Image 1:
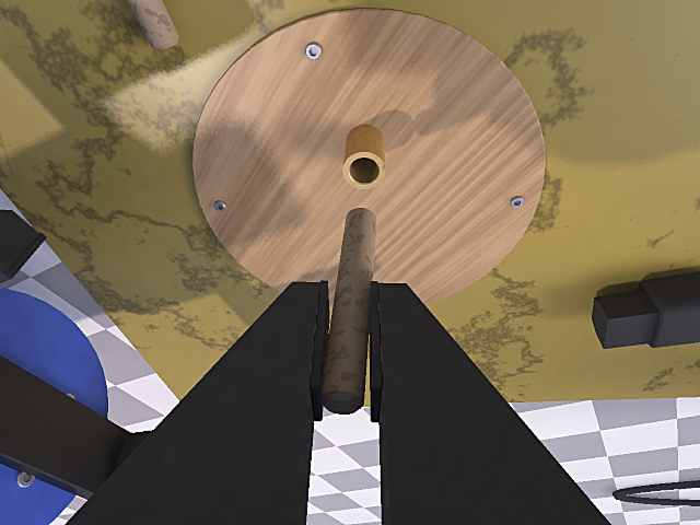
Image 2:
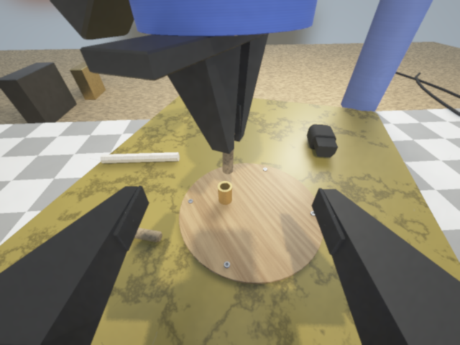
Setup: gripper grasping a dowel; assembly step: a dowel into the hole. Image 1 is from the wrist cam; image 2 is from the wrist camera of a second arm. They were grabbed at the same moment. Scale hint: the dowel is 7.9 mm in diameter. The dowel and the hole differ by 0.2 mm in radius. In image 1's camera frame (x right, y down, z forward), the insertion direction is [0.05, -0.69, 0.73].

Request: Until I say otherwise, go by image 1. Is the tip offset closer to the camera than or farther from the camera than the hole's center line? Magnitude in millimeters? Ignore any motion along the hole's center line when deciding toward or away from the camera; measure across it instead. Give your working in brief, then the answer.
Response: Image 1: tip at [361, 217], hole at [364, 171]
Image 2: tip at [227, 171], hole at [224, 186]
Let g be the gap along the axis, d the offset away from image 1's camera, and s the offset to the right in image 1
s ≈ -0.1 mm
In image 1 it looks 11.5 mm out along the axis: 0.52 g + 0.86 d = 11.5
In image 2 it looks 11.0 mm out along the axis: 0.69 g - 0.34 d + 0.64 s = 11.0
Solving: g = 17.4 mm, d = 2.8 mm
Answer: 2.8 mm farther
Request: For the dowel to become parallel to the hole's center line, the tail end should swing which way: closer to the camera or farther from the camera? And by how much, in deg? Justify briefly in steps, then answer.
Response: Tip at [361, 217]
50 mm back along its center line: [341, 400]
If it were straight, that would be at [353, 394]
The difference has a component of 6.8 px farther from the camera
At about 2.92 px/mm, that's 6.8 / 2.92 = 2.3 mm
Its tail end leans asin(2.3 / 50) = 3° that way, so its tip points closer to the camera
Answer: 3 degrees closer
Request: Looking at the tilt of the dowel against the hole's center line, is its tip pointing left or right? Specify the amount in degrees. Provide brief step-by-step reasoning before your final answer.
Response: Tip at [361, 217]
50 mm back along its center line: [341, 400]
If it were straight, that would be at [353, 394]
The difference has a component of 11.2 px left
At about 5.79 px/mm, that's 11.2 / 5.79 = 1.9 mm
Its tail end leans asin(1.9 / 50) = 2° that way, so its tip points right
Answer: 2 degrees right
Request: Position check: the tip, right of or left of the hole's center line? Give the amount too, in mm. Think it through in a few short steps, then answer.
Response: Tip at [361, 217], hole at [364, 171]
Gap along the axis ≈ 17.5 mm
Pushed straight in, it lands at [363, 180]
Its miss has a component of 0.4 px left
Scale that way ≈ 3.51 px/mm
Offset = 0.4 / 3.51 = 0.1 mm
Answer: 0.1 mm left
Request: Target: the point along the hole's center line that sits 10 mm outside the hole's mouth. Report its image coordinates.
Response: [363, 191]
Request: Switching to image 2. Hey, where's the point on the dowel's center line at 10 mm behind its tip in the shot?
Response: [227, 161]
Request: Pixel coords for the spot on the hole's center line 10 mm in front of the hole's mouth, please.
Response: [224, 177]
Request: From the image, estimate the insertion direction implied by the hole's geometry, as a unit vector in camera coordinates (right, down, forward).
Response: [0.01, 0.72, 0.69]
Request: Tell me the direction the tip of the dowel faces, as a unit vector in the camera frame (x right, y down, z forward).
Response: [-0.02, 0.68, 0.73]
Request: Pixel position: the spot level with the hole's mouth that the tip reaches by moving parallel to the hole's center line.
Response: [228, 187]
